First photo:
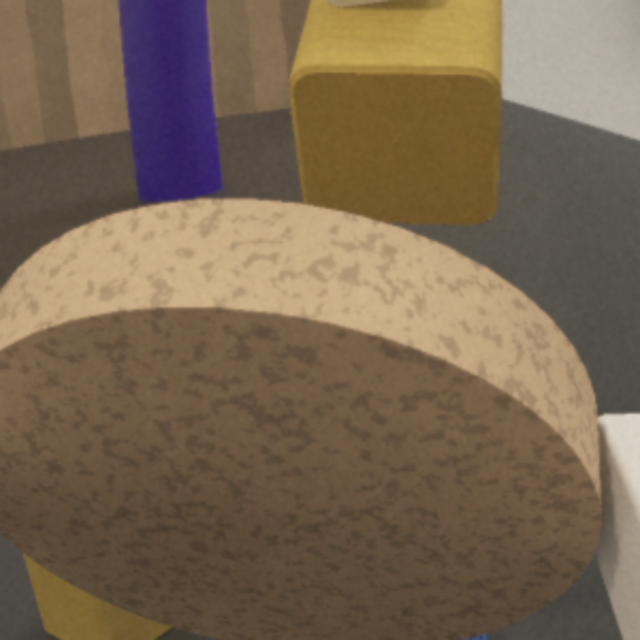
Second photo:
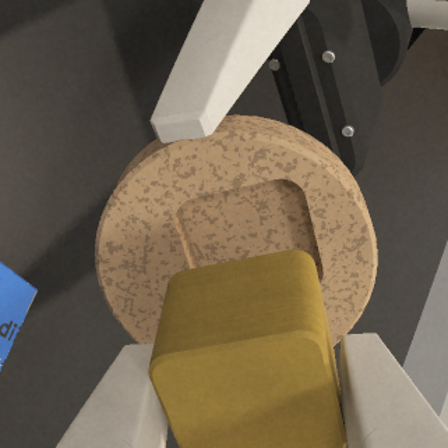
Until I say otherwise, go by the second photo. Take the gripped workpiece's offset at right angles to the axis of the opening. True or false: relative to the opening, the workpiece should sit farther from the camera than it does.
True
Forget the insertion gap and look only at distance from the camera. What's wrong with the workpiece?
Too close to the camera.
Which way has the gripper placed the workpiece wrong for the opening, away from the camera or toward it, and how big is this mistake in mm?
Toward the camera, 5.9 mm.
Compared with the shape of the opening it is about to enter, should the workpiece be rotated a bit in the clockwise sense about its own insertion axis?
No
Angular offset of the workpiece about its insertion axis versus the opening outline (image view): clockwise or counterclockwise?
clockwise
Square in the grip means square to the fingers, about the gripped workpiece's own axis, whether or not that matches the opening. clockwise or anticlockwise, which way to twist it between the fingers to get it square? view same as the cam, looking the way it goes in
clockwise
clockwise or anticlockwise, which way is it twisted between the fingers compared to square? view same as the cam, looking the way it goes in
anticlockwise
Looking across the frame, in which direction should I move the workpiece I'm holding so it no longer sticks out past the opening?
To the left.
